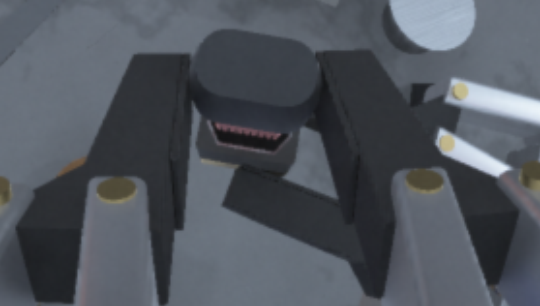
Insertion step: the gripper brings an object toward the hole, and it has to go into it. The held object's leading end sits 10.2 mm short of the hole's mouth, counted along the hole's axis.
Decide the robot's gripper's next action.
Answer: Shift the object 0.7 mm toward the bottom of the picture. Then guide it straight in.

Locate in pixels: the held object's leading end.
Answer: [250, 111]

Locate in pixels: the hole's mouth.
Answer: [250, 124]

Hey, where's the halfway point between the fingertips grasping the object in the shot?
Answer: [253, 81]

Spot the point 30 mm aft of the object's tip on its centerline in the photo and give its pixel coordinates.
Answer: [256, 72]

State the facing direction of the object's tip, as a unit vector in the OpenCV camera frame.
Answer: [-0.03, 0.29, 0.96]

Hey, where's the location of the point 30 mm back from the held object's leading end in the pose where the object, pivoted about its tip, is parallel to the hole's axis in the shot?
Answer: [256, 72]

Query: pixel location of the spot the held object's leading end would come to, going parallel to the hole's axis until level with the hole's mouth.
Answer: [249, 121]

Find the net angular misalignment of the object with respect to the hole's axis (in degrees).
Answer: 0°
